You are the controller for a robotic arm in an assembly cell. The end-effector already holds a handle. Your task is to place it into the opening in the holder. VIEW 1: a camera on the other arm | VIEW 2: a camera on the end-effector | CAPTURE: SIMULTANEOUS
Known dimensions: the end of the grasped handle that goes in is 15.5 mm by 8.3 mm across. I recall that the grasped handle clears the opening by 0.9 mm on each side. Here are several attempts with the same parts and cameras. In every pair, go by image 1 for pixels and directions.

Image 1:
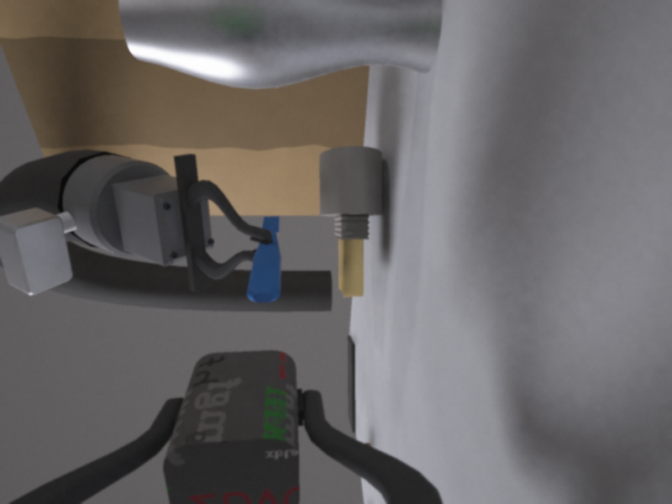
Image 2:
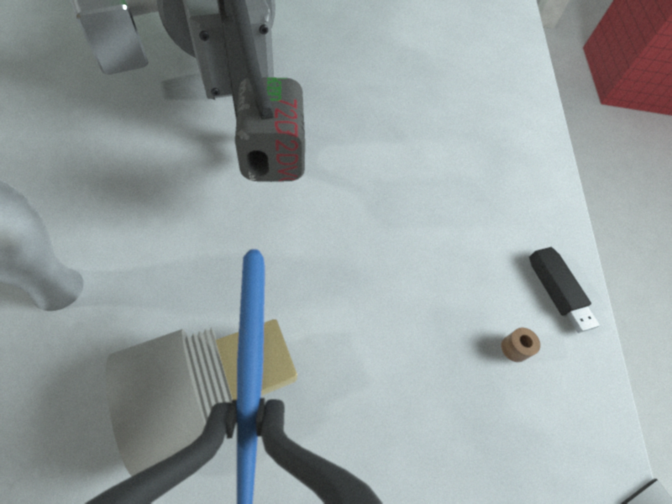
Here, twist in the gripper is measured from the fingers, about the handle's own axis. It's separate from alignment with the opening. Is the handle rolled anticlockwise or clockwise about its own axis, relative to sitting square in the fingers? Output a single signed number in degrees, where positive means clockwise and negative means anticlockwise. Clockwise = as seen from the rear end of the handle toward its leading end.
0
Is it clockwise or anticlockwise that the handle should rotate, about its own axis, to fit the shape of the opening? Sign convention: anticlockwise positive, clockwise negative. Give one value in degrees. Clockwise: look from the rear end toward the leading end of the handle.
0
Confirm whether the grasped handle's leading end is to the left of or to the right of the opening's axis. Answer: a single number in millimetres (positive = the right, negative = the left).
0.0
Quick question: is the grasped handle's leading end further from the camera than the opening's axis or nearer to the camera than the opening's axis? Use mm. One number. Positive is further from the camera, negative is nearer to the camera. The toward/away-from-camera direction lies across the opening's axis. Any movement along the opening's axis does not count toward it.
0.0
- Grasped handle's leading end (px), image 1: [263, 297]

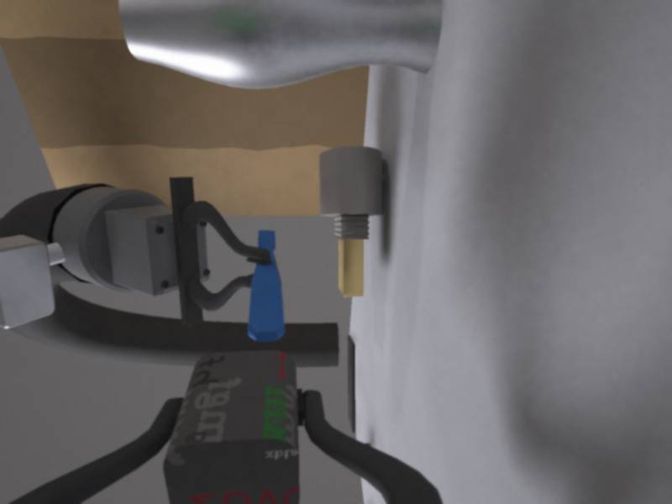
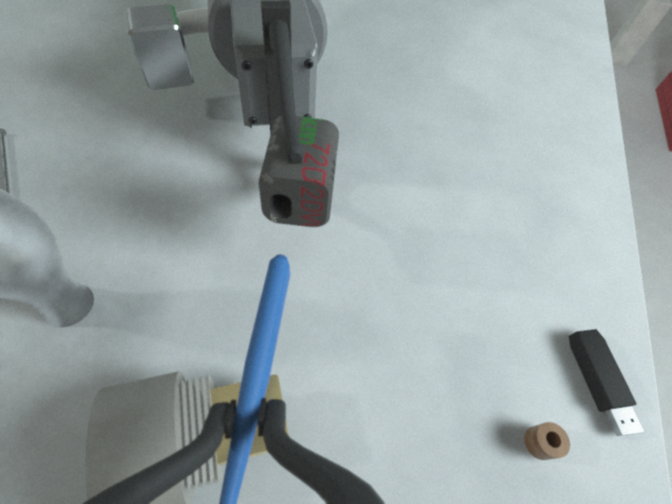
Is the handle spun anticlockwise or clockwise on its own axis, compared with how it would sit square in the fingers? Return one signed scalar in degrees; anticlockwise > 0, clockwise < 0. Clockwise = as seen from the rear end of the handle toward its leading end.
2
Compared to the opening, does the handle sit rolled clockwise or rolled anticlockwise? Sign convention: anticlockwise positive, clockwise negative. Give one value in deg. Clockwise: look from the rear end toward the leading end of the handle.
3
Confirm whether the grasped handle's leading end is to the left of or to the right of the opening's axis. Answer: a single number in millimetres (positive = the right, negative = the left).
2.9
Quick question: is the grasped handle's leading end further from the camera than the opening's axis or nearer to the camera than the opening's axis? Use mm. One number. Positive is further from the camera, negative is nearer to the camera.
4.2
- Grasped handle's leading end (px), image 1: [266, 336]

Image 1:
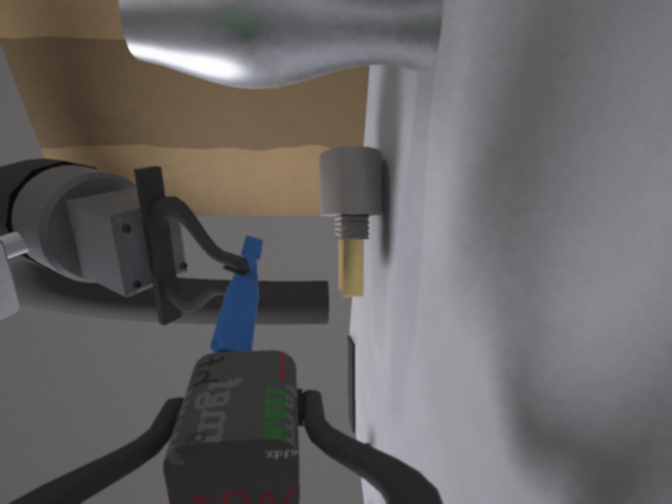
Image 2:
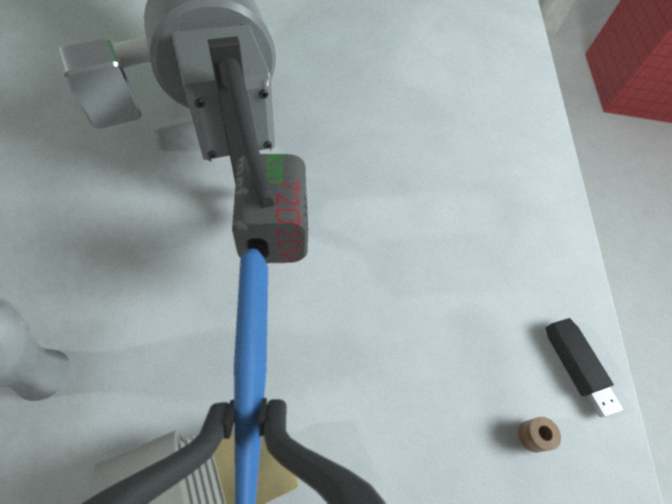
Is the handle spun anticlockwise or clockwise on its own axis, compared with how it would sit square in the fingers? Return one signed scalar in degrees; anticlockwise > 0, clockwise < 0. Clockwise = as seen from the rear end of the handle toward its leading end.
19
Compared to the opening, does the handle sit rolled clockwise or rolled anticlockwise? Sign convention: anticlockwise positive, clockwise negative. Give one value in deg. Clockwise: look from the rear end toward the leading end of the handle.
19
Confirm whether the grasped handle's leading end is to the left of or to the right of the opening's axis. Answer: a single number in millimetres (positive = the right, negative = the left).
-9.6
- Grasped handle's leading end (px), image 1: [229, 355]

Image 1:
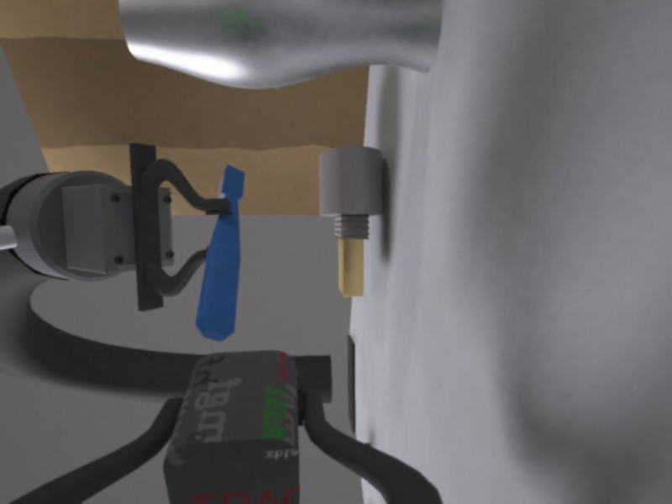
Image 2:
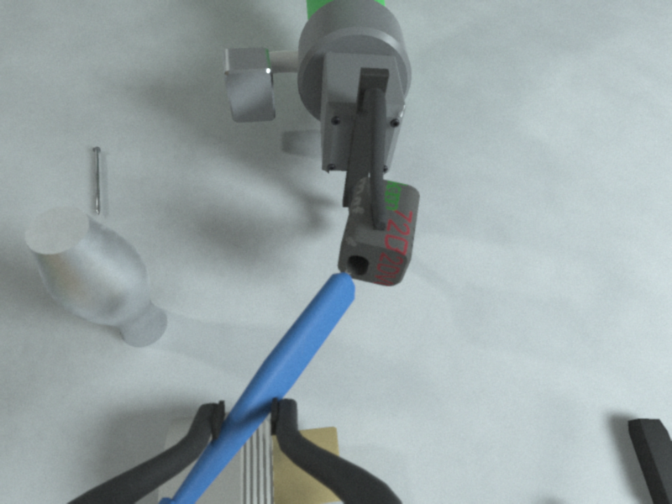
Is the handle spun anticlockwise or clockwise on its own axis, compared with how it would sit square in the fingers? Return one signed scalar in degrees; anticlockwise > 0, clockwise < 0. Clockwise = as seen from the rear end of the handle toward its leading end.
31
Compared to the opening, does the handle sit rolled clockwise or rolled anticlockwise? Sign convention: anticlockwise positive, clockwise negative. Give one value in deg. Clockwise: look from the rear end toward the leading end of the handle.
32
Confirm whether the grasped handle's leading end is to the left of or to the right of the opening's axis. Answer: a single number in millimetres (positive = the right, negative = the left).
-16.8
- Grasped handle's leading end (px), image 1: [214, 336]

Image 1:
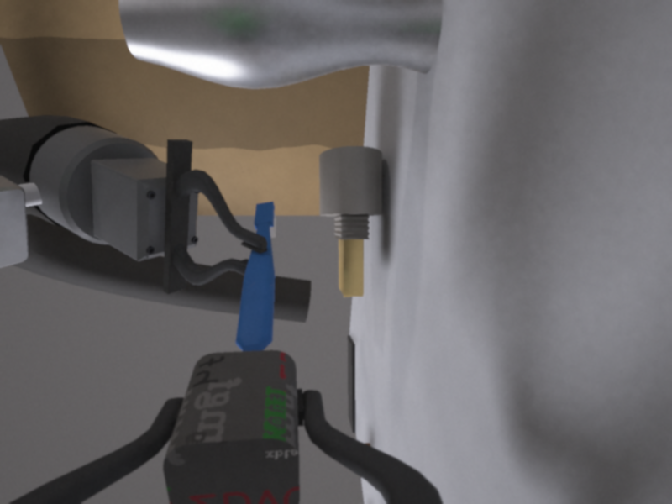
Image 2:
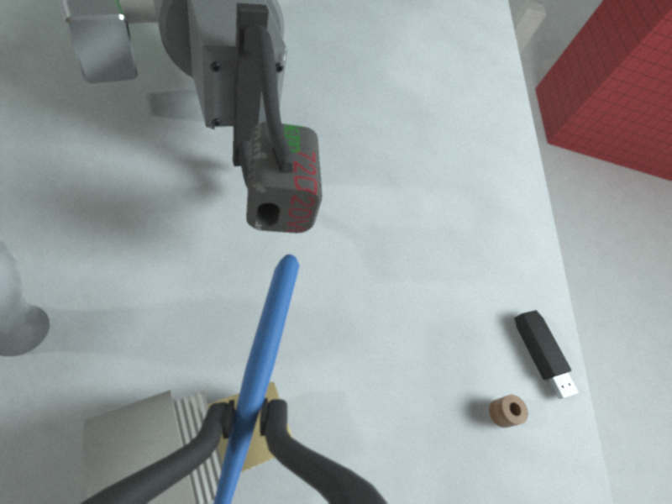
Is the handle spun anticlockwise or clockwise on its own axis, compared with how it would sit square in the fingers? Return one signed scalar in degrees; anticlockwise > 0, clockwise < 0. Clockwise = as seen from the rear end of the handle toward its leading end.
-20
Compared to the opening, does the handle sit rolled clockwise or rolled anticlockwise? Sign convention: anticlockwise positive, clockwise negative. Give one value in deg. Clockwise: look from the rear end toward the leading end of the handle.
-11
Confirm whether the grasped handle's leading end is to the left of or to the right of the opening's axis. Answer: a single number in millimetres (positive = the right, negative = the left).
-1.6
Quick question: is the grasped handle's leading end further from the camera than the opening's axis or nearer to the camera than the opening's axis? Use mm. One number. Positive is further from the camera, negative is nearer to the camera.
9.0
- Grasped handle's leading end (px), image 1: [253, 348]
